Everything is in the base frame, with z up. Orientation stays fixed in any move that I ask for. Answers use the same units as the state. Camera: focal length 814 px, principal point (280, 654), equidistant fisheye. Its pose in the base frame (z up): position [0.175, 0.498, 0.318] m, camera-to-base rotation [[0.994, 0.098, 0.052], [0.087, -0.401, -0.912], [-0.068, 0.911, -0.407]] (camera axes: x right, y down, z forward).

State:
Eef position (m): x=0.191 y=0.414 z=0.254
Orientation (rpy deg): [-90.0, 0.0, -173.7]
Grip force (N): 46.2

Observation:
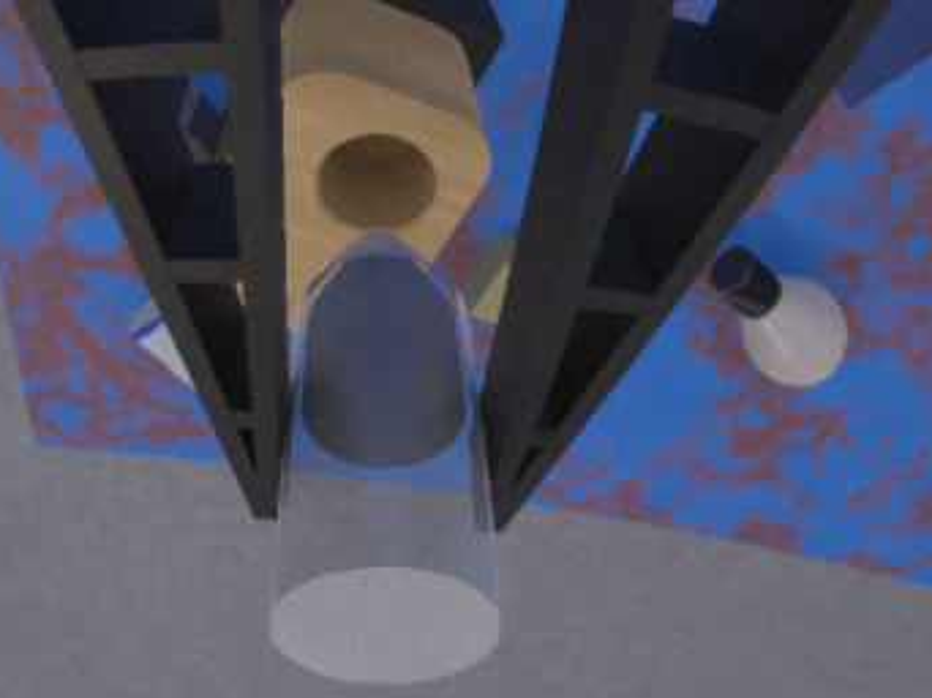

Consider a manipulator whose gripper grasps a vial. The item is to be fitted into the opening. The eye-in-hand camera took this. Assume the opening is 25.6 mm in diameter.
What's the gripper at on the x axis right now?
0.191 m
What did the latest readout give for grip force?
46.2 N
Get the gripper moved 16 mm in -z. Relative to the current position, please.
x=0.000 y=0.000 z=-0.016
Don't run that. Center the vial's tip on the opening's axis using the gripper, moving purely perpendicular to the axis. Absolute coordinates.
x=0.194 y=0.397 z=0.254
